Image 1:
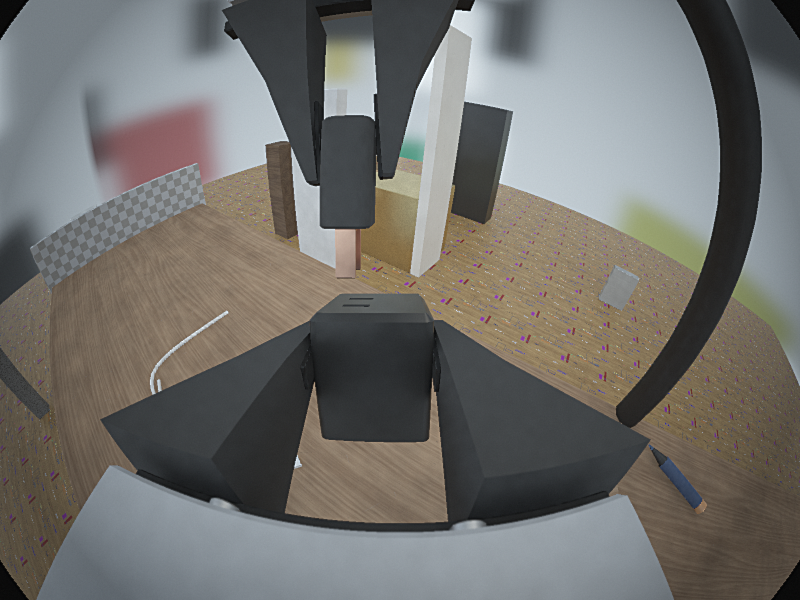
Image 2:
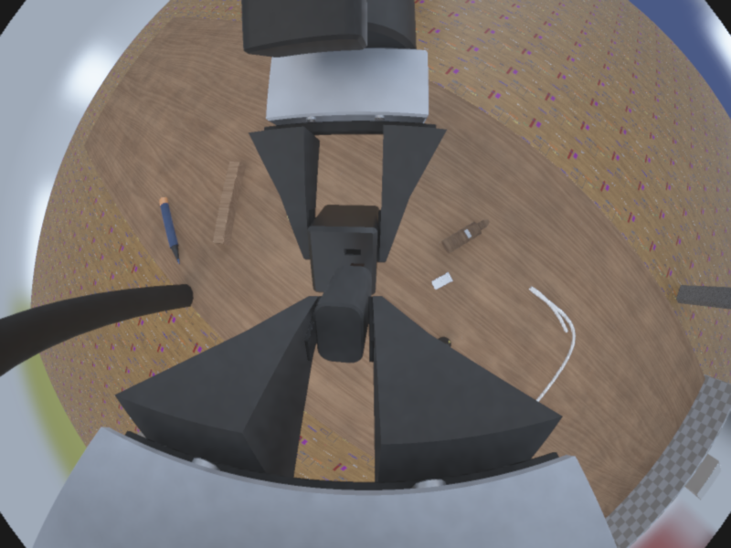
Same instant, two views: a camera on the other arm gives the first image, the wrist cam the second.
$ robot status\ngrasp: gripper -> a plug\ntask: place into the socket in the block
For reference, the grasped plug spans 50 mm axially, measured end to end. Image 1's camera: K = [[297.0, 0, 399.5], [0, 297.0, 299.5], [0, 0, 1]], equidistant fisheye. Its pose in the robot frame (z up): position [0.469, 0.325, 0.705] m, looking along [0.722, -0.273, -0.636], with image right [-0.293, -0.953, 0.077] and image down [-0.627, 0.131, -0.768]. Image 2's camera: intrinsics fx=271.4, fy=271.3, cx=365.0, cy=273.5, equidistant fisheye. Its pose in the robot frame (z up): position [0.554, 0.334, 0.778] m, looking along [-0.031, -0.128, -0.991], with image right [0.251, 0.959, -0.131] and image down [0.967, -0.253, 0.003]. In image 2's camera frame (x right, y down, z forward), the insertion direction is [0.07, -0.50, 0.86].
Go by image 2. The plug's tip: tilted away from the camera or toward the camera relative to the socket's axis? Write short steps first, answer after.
If it were straight, the plug would be seen about 31° from end-on
It's seen about 24° from end-on
Its back end leans 31 - 24 = 7° toward the camera, so its tip points away from the camera
Answer: away
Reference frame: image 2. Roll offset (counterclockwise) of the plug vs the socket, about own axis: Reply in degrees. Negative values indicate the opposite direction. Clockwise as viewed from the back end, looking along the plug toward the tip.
1
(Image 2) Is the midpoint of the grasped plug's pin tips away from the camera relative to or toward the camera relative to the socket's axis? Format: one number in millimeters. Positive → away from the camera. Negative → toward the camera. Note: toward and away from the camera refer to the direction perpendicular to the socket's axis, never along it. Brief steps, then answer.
Image 2: tip at (357, 276), socket at (352, 263)
Image 1: tip at (349, 273), socket at (358, 301)
Let g be the gap along the axis, d the offset away from image 2's camera, and s the offset to the right in image 2
s ≈ 3.9 mm
In image 2 it looks 5.7 mm out along the axis: 0.48 g + 0.88 d - 0.03 s = 5.7
In image 1 it looks 9.6 mm out along the axis: 0.98 g + 0.17 d + 0.06 s = 9.6
Solving: g = 9.3 mm, d = 1.5 mm
Answer: 1.5
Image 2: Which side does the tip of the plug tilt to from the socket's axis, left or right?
right
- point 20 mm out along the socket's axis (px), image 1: (357, 241)
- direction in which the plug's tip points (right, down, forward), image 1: [-0.03, 0.95, 0.31]
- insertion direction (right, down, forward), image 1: [0.00, 0.99, 0.17]
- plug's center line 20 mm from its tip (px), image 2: (351, 295)
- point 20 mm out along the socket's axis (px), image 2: (347, 284)
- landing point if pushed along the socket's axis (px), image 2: (359, 267)
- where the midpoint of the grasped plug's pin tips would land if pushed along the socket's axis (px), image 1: (349, 300)
